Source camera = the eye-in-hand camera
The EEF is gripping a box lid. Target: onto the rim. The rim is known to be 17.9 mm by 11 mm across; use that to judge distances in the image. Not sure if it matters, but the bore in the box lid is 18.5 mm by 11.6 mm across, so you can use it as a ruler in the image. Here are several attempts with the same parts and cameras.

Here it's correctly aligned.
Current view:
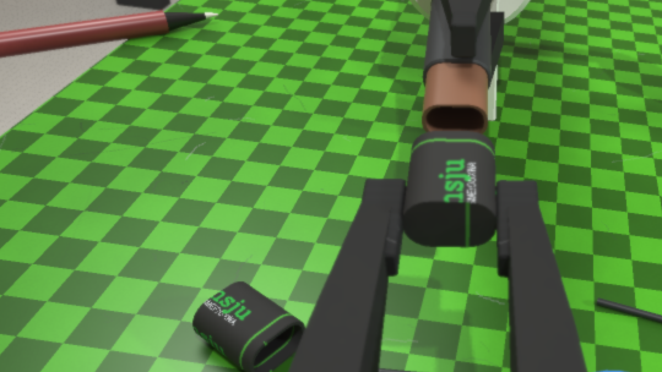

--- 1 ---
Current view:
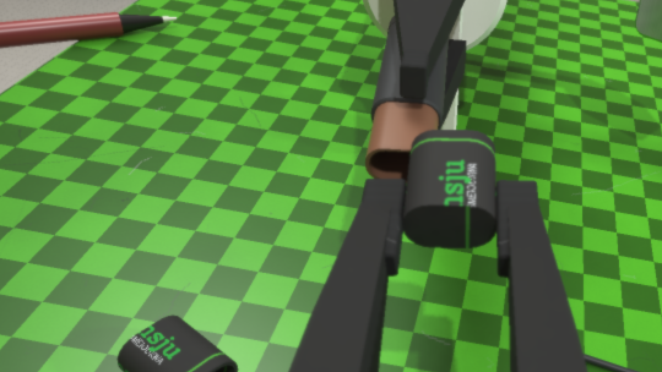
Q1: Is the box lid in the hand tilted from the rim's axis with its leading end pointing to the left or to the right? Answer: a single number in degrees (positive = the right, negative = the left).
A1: -0.3

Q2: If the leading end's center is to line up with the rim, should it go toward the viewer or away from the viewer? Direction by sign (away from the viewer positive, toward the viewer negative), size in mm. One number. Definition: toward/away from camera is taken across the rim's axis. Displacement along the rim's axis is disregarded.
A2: +7

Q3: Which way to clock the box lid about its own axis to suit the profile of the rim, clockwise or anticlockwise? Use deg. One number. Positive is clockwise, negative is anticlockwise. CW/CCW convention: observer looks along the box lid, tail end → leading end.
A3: +3.1

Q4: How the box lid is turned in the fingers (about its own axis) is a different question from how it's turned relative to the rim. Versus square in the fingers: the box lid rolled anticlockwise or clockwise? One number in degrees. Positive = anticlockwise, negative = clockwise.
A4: -0.3

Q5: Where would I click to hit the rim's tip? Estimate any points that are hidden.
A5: (399, 166)

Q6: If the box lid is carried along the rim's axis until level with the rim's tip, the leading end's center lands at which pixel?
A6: (453, 149)

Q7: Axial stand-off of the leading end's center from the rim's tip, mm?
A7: 1 mm

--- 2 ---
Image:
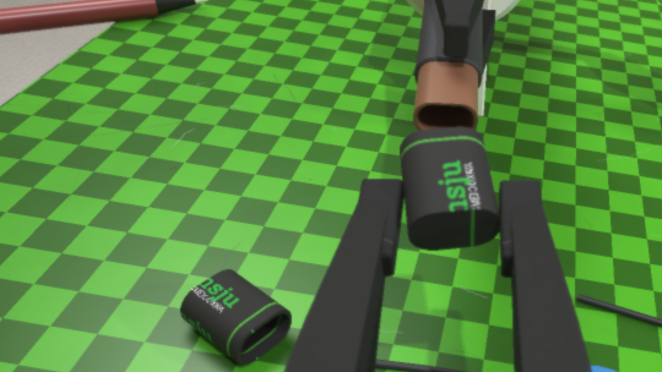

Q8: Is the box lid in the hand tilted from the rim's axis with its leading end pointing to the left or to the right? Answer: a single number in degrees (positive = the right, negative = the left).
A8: -9.3

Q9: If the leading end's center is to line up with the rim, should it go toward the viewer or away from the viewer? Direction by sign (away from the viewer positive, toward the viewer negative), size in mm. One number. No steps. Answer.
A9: +4

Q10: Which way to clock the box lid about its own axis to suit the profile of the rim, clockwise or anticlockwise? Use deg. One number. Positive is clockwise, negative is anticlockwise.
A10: +2.2

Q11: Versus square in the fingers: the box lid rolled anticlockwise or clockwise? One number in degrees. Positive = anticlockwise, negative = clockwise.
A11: -0.6

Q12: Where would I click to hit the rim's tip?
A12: (445, 119)

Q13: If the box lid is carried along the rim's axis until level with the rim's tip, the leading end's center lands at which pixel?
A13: (444, 107)

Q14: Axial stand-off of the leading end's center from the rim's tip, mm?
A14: 18 mm
